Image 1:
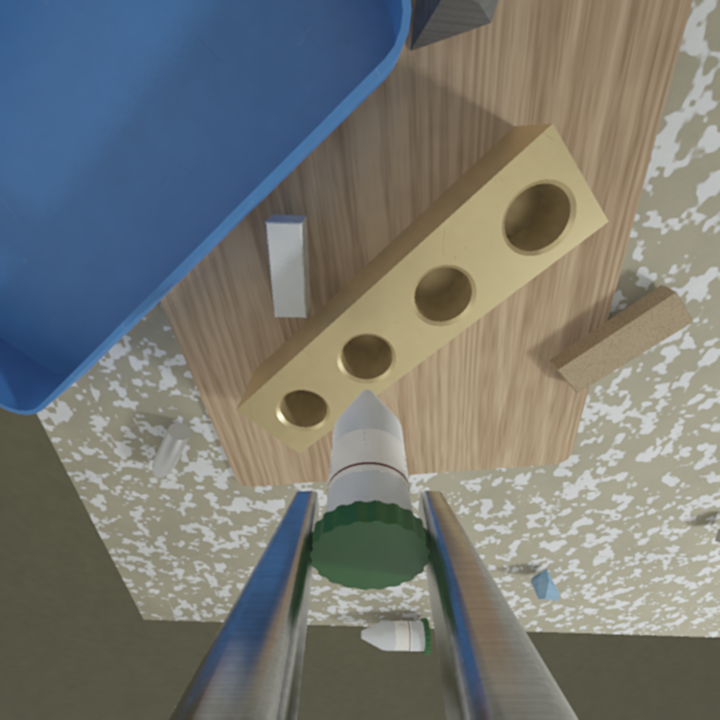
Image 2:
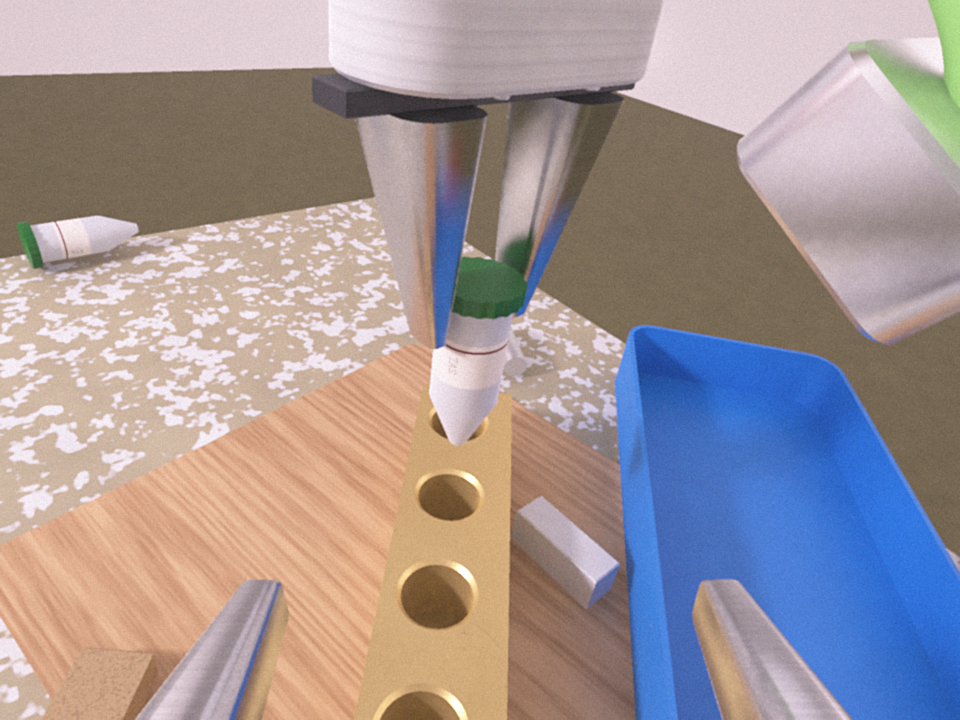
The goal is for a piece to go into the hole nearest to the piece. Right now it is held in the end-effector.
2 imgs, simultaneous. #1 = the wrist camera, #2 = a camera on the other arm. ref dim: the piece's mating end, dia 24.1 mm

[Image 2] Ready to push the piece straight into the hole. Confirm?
Yes. It's lined up and straight, so push it straight in.
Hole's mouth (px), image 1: (366, 359)
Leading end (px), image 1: (367, 395)
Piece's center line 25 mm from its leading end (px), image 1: (367, 438)
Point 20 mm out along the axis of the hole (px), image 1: (367, 383)
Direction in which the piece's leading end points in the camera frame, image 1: [0.00, -0.53, 0.85]
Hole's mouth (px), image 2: (449, 493)
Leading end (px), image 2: (457, 440)
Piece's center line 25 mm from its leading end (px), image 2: (464, 386)
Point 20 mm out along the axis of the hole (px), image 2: (454, 457)
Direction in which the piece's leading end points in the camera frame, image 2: [-0.12, 0.81, 0.57]
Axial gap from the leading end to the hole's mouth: 28.6 mm
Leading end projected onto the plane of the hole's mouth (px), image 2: (450, 493)
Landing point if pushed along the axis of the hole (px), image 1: (366, 359)

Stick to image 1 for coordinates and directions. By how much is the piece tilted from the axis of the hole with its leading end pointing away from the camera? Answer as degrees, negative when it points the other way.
0
